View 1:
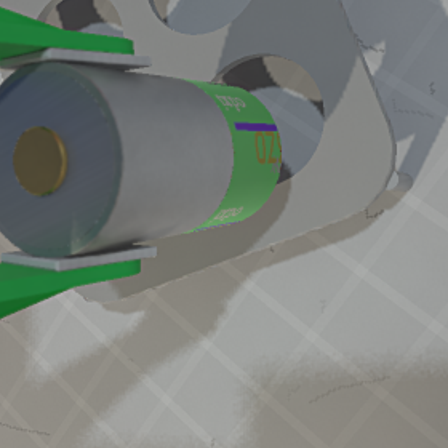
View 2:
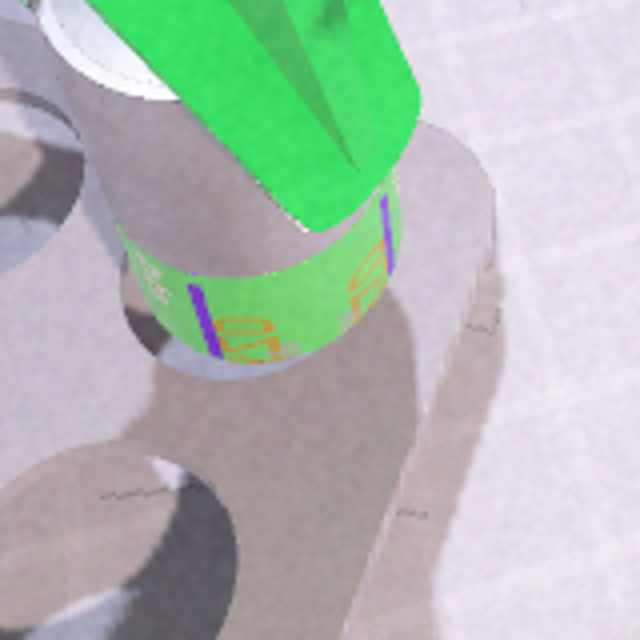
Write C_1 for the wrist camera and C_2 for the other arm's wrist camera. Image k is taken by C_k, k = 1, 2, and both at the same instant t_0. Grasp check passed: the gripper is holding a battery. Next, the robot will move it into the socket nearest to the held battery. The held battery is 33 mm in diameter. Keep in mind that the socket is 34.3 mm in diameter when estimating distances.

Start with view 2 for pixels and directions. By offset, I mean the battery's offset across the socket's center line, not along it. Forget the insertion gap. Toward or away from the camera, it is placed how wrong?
Too much toward the camera

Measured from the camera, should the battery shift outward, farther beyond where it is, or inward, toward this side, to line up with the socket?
Outward

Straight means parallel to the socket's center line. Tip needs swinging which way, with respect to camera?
Toward the camera.

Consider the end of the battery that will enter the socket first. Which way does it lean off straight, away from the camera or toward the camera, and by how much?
Away from the camera, 7°
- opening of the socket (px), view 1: (257,120)
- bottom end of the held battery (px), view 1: (216,155)
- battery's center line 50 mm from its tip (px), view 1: (83,159)
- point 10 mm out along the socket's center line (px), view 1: (242,116)
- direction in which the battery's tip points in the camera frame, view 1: [0.59, -0.07, 0.81]
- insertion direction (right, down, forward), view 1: [0.52, 0.01, 0.85]
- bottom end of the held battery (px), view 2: (270,235)
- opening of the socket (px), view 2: (247,261)
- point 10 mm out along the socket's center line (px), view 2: (238,220)
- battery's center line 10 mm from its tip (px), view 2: (261,197)
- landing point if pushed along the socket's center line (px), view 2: (286,316)
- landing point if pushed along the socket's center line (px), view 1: (246,160)

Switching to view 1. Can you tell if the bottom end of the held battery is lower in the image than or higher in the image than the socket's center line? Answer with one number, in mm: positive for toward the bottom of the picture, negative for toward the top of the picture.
10.4

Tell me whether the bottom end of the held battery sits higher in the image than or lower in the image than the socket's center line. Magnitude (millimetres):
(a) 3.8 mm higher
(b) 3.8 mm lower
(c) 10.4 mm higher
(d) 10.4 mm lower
d
